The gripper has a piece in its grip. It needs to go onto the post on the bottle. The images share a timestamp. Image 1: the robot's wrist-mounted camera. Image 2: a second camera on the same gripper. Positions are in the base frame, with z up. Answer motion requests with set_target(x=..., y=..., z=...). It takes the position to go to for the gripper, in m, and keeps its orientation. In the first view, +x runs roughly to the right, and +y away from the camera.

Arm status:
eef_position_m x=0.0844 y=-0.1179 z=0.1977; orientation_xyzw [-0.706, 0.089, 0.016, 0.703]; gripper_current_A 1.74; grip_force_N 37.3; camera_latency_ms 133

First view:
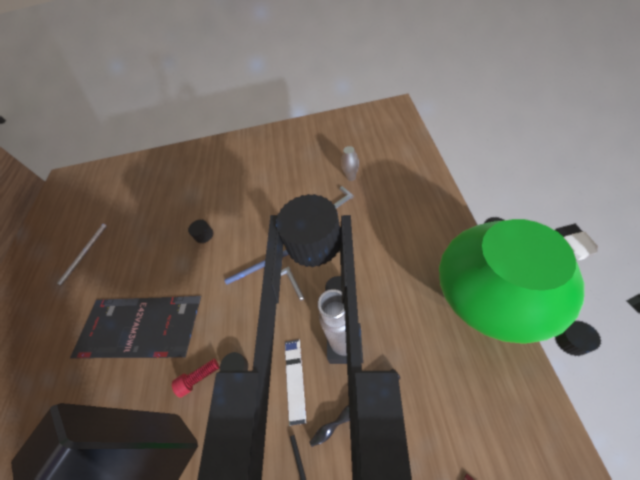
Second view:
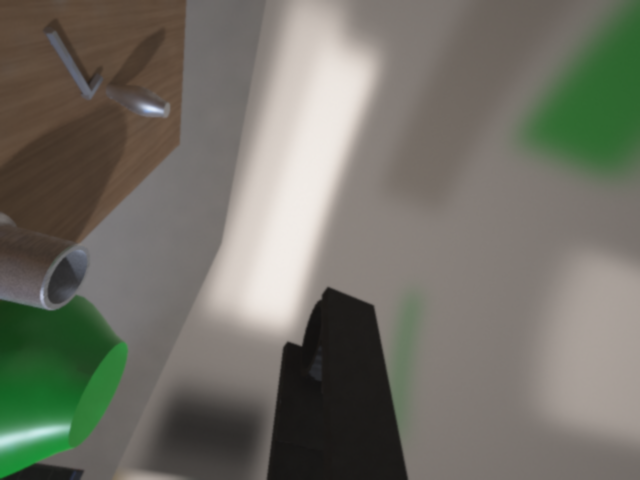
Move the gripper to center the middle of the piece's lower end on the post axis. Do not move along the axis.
set_target(x=0.0843, y=-0.1179, z=0.1977)
